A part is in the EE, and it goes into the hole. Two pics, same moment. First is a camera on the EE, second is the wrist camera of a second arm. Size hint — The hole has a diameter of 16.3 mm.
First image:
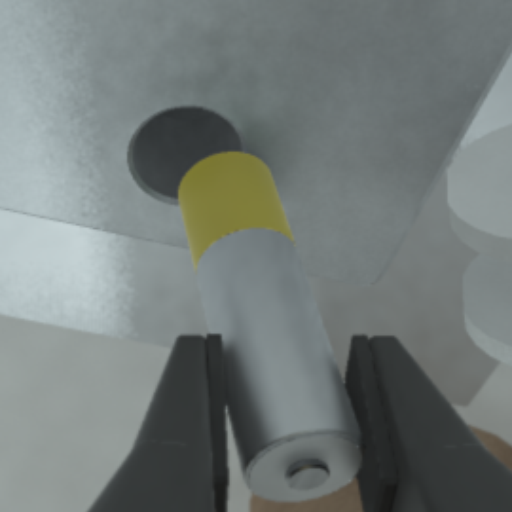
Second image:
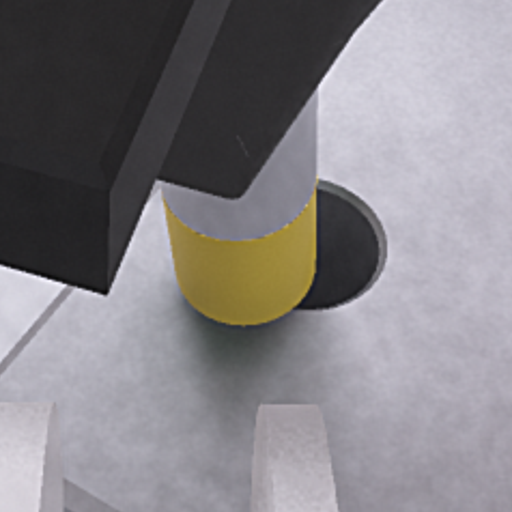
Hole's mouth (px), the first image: [187, 158]
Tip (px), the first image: [225, 188]
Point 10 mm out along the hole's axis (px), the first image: [187, 198]
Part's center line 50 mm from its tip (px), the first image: [305, 469]
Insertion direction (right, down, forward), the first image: [0.03, -0.68, 0.73]
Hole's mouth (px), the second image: [302, 241]
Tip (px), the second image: [244, 264]
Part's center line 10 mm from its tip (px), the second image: [240, 213]
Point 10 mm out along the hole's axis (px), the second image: [312, 179]
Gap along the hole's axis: 1 mm
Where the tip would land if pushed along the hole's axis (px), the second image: [244, 271]
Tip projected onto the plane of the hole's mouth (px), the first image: [224, 184]

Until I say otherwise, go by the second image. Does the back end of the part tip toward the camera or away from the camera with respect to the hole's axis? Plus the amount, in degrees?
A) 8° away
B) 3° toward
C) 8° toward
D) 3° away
C

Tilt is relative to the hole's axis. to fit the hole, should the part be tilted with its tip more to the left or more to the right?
left

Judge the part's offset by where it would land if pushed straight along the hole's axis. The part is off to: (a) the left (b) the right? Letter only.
a

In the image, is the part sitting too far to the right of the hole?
No

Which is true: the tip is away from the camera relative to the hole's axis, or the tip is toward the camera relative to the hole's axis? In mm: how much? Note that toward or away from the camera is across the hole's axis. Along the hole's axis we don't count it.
Toward, 5 mm

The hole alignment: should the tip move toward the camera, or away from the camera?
Away

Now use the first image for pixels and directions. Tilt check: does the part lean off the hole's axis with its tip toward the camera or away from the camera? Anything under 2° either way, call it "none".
Toward
